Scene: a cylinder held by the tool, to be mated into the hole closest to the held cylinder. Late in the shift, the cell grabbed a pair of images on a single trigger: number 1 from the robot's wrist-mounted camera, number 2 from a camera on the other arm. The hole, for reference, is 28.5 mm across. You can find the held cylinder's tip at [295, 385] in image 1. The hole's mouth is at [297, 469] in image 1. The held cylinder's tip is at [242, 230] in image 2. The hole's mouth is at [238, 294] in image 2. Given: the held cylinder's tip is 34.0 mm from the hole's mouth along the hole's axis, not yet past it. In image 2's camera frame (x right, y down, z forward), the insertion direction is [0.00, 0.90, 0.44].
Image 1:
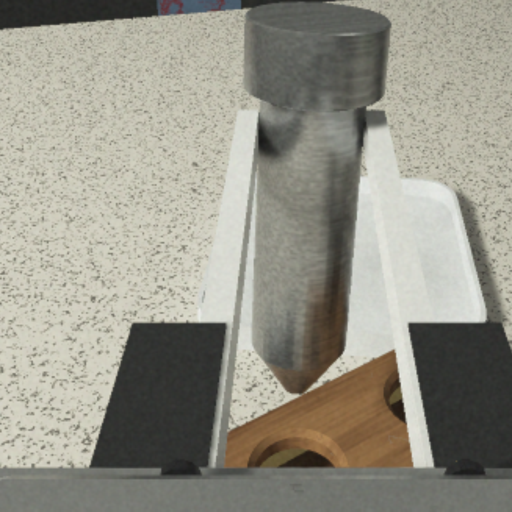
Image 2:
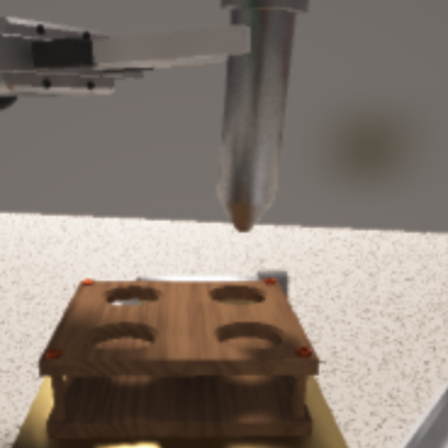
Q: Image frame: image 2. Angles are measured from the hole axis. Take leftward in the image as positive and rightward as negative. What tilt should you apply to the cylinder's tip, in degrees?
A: -3°
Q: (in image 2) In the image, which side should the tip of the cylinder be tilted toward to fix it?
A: Right
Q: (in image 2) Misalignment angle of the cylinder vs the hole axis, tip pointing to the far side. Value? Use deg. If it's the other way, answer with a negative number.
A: 4
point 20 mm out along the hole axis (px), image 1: [298, 422]
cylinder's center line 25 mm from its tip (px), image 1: [300, 315]
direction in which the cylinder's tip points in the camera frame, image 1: [-0.05, 0.95, 0.31]
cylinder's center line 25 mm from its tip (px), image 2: [247, 179]
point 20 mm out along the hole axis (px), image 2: [239, 257]
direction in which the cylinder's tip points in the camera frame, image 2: [-0.04, 0.86, 0.50]
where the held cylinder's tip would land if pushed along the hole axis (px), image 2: [240, 294]
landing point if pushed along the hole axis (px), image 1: [294, 467]
